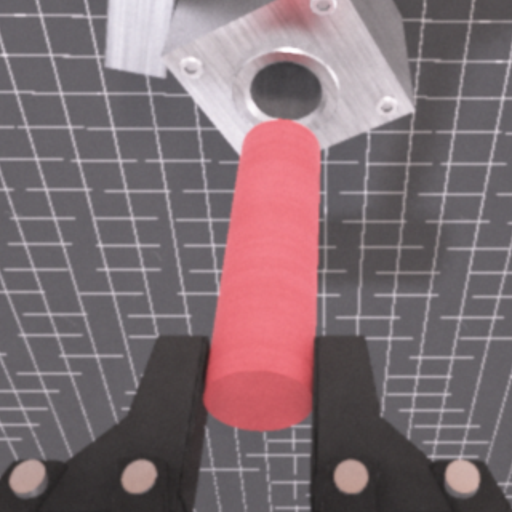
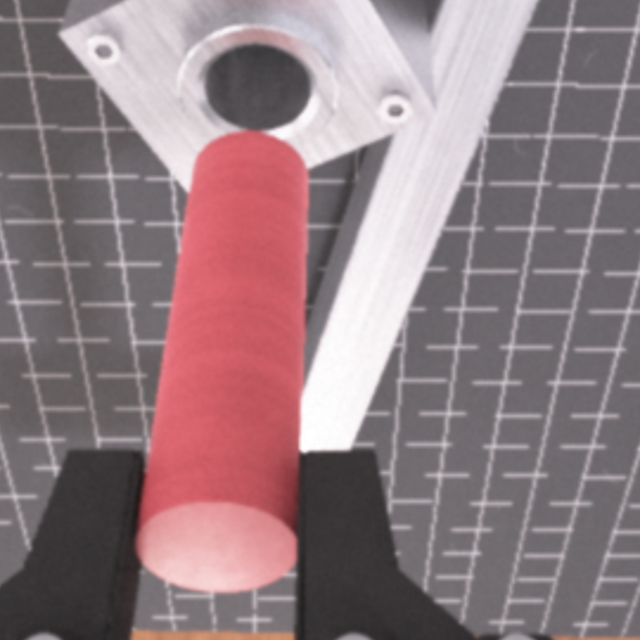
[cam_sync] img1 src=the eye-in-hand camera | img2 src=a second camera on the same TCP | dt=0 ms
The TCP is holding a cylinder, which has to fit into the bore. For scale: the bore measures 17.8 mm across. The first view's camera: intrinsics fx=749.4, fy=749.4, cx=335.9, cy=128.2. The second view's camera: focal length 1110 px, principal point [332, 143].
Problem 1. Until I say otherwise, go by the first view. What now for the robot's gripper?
It's lined up and straight, so guide it straight in.
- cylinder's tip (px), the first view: [281, 150]
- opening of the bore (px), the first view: [286, 95]
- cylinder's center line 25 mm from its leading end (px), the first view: [273, 232]
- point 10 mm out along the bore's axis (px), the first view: [283, 120]
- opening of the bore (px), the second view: [257, 93]
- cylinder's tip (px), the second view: [250, 176]
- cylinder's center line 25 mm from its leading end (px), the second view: [239, 298]
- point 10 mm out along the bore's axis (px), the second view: [254, 131]
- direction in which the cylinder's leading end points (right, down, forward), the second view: [0.00, -0.62, 0.78]
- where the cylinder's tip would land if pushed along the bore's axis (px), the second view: [258, 94]
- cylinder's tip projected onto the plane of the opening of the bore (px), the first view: [285, 95]
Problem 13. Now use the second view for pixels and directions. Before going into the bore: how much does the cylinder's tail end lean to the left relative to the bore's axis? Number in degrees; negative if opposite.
0
